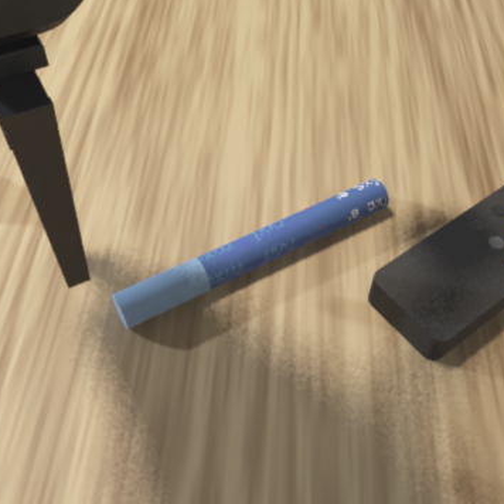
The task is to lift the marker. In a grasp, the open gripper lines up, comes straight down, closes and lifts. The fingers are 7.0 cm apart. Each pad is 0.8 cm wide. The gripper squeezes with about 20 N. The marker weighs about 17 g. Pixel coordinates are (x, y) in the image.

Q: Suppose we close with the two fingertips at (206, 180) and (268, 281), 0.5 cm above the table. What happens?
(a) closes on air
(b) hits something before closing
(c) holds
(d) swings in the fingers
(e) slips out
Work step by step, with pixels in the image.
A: Way in: clear.
The fingers overlap it by 1.1 cm from their tips.
Width at the pads: 1.5 cm
Once gripped, the pads press on it head-on.
Weight: about 17 g
Center of mass: (258, 248), 0.3 cm horizontally from the middle of where it's gripped
The pads can hold that.
Answer: c
